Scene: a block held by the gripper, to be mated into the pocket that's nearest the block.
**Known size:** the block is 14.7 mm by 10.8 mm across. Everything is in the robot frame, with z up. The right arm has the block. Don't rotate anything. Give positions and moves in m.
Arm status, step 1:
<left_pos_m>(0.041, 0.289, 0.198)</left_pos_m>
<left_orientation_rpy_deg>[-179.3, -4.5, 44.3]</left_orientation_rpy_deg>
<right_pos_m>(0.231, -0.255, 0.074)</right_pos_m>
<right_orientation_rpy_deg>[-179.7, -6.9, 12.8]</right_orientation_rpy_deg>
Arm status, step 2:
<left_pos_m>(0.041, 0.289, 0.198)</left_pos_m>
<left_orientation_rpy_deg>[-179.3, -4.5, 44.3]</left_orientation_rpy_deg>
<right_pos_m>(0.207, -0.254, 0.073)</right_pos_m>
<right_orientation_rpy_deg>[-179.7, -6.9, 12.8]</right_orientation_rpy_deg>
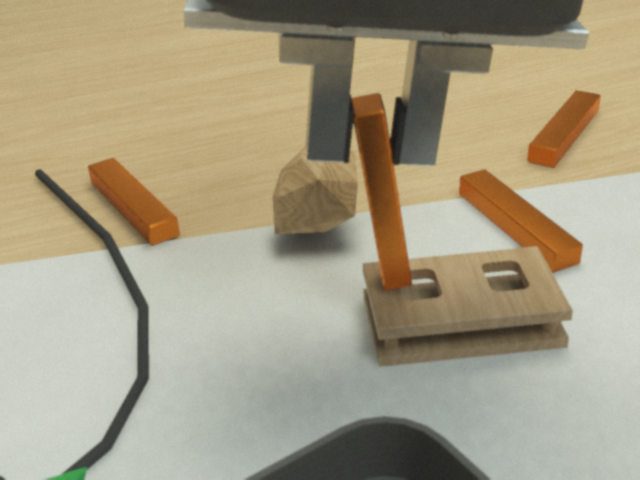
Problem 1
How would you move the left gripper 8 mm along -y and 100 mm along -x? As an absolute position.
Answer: (-0.059, 0.281, 0.198)
